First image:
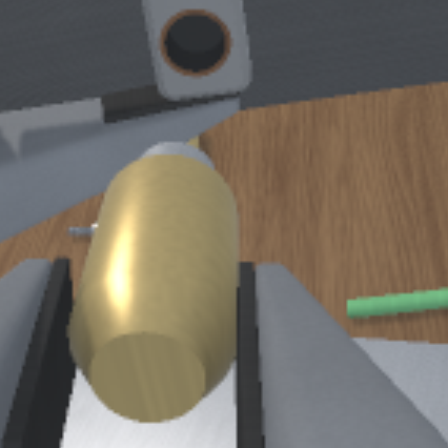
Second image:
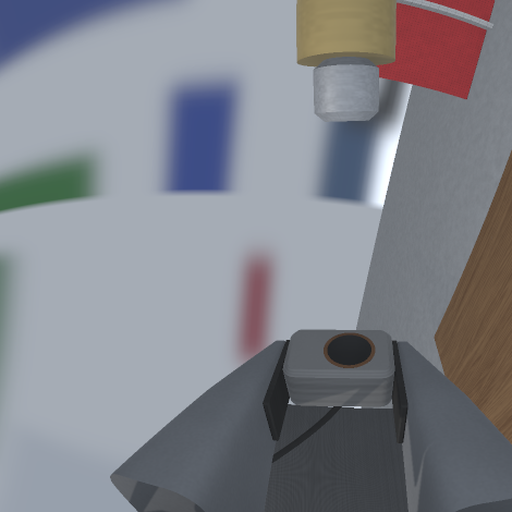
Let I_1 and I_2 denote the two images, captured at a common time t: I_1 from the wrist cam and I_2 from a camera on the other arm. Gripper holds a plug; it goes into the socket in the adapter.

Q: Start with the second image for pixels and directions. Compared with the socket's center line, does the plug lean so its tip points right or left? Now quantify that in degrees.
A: Right, 1 deg
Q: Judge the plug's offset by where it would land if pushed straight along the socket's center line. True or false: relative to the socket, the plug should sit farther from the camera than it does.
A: True
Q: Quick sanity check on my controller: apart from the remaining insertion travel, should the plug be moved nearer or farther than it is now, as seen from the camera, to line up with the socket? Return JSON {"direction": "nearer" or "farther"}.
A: {"direction": "farther"}
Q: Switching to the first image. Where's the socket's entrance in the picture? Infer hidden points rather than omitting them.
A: [195, 43]
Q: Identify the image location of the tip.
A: [175, 175]
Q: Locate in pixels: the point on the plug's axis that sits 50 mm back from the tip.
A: [149, 364]
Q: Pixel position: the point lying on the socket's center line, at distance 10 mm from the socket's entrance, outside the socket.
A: [193, 57]
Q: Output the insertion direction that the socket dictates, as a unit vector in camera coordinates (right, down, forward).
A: [-0.05, -0.49, 0.87]
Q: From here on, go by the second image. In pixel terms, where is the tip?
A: [346, 120]
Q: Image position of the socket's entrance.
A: [349, 349]
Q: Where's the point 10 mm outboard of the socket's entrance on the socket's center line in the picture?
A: [348, 324]
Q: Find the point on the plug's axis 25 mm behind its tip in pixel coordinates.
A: [346, 15]
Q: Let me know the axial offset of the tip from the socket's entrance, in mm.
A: 66.7 mm
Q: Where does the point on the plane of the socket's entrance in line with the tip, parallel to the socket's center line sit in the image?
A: [349, 351]
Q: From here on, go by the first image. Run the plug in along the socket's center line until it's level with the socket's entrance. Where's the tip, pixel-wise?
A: [190, 43]
